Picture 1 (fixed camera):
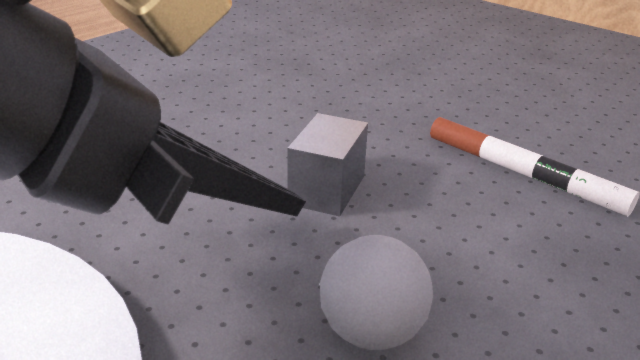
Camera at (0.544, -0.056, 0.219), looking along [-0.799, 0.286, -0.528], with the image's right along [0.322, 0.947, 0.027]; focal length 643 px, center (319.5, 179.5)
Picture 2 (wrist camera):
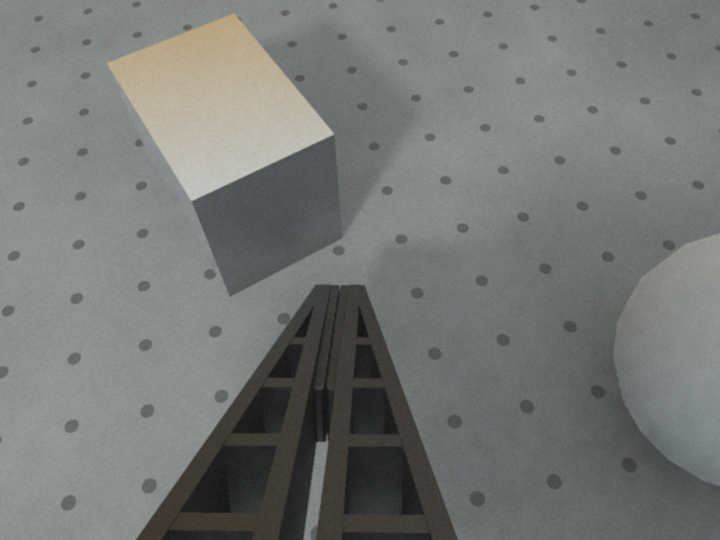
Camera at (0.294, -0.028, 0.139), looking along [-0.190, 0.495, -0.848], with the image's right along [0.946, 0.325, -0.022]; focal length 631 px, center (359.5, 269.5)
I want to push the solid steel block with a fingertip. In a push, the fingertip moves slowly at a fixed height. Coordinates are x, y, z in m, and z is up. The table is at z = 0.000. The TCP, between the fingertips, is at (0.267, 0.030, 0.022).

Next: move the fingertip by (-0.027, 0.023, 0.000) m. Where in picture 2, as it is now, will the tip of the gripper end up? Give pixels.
(266, 192)

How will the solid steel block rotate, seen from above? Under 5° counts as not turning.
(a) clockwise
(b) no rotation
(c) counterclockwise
b
